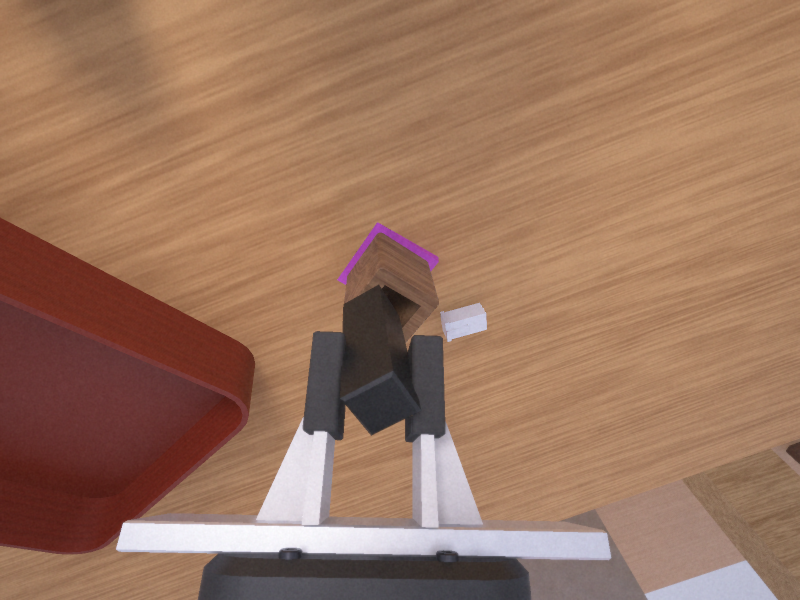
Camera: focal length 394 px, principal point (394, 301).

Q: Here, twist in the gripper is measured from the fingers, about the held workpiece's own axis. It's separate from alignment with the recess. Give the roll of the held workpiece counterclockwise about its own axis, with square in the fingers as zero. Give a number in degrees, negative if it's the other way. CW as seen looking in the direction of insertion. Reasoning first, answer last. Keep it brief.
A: Across its tip, its midline runs from (356, 317) to (387, 300)
Square in the fingers, that would run from (353, 308) to (389, 308)
So it's rolled about 32° counterclockwise
Answer: 32
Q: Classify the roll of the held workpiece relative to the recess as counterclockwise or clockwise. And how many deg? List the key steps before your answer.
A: Across its tip, its midline runs from (356, 317) to (387, 300)
Matched to the recess, that would run from (361, 322) to (381, 295)
So it's rolled about 26° clockwise
Answer: clockwise, 26°
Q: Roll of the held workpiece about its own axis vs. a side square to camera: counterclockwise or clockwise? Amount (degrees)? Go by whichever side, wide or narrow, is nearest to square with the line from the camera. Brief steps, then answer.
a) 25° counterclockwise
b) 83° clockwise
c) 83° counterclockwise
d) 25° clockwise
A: Across its tip, its midline runs from (356, 317) to (387, 300)
Square to the camera, that would run from (353, 310) to (389, 307)
So it's rolled about 25° counterclockwise
Answer: a
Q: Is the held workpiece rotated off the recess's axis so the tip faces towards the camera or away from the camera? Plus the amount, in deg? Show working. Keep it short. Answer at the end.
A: If it were straight, the held workpiece would be seen about 32° from end-on
It's seen about 27° from end-on
Its back end leans 32 - 27 = 5° towards the camera, so its tip points away from the camera
Answer: away, 5°
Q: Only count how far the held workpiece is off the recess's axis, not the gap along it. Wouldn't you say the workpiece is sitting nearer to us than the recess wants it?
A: Yes
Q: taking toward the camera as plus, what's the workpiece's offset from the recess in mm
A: +3.0 mm
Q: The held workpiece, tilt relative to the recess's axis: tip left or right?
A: left
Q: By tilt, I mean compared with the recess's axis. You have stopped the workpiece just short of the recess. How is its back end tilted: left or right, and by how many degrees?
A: Right, 3°
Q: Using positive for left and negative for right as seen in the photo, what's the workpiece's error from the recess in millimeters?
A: +6.8 mm
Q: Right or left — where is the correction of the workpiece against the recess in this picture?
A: Right
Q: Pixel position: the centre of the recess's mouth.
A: (390, 311)
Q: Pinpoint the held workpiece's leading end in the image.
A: (371, 308)
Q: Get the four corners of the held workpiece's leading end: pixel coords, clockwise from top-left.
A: (346, 303), (377, 286), (395, 313), (365, 330)
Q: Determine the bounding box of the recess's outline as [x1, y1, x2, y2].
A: [360, 284, 420, 335]
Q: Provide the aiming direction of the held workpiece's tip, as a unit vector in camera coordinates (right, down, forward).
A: [-0.10, -0.44, 0.89]
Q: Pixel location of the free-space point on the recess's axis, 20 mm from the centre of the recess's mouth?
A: (392, 344)
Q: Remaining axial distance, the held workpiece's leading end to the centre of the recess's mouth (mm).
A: 2.7 mm
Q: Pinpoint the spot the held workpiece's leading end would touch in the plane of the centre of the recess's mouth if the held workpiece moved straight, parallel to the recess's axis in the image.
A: (371, 305)
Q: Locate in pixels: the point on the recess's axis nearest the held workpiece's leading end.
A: (390, 315)
